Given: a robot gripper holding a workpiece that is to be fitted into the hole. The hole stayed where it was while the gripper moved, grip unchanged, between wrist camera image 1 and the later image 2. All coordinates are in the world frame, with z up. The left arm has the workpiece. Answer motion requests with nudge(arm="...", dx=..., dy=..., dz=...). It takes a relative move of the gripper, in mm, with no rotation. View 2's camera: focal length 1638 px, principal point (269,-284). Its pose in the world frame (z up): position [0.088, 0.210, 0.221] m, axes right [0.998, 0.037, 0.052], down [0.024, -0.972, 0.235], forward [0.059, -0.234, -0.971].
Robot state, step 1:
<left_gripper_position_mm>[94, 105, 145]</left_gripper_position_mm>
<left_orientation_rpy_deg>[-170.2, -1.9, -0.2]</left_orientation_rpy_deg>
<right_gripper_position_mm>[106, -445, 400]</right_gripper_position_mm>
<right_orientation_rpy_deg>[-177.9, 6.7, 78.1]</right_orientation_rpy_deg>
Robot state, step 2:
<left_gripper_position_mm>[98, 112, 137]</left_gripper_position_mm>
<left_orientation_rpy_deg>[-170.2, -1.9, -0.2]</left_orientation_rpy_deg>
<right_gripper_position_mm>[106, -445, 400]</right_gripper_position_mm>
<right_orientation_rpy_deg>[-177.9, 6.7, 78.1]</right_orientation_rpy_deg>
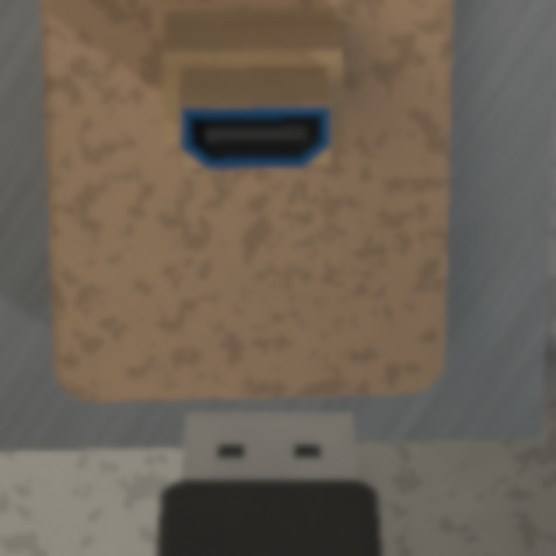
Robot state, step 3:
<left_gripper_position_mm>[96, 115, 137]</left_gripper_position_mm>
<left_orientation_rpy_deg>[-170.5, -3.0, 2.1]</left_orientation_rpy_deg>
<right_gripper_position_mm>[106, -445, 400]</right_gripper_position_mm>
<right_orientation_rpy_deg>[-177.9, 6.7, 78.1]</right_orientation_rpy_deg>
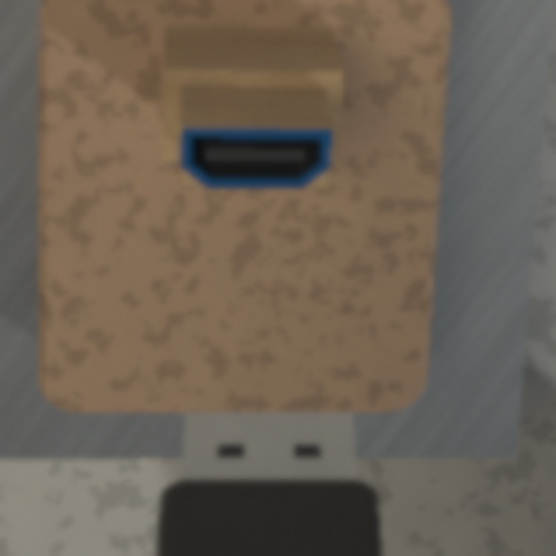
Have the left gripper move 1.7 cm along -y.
nudge(arm="left", dx=0, dy=-17, dz=0)
